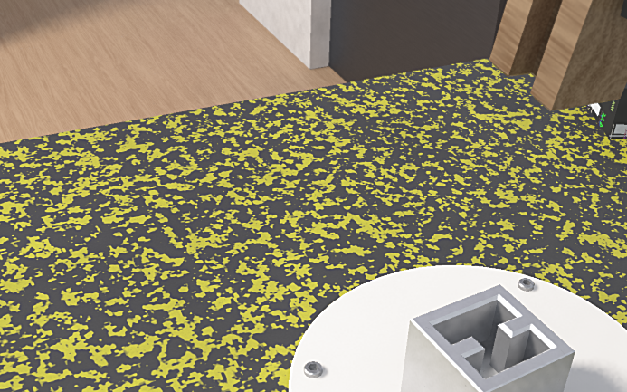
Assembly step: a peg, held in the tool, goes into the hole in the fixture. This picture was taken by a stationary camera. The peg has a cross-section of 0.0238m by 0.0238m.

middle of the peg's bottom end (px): [553, 83]
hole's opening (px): [492, 334]
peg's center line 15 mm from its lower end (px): [573, 27]
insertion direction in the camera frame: [-0.11, 0.78, 0.62]
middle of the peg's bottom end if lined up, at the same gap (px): [544, 90]
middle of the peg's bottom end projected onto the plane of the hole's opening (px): [500, 325]
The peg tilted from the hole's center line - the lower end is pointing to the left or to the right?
left
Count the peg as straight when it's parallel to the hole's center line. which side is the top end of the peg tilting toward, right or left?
right
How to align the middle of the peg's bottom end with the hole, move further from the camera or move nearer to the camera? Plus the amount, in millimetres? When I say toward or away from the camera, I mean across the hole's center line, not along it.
4.7 mm nearer
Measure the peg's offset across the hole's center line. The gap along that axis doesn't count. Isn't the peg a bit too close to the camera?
No
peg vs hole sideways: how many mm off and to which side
1.7 mm, right
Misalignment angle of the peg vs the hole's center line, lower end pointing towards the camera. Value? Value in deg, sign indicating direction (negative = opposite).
0
